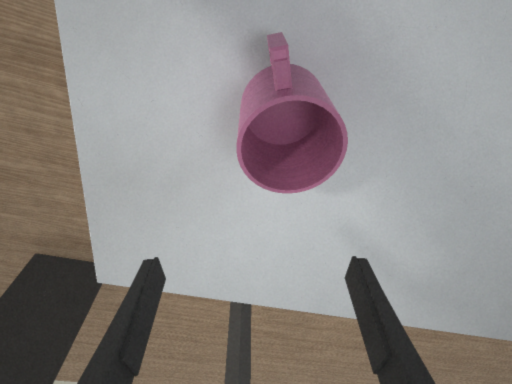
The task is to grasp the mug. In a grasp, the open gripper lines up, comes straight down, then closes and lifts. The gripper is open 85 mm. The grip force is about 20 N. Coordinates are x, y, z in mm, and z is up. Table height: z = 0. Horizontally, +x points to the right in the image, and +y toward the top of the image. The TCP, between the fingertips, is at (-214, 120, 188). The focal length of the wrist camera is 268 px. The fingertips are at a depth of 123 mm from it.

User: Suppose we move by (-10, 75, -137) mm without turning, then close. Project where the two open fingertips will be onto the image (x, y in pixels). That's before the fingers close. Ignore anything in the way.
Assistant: (177, 32) and (301, 32)

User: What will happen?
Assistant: A finger catches its edge, and pushes it aside.
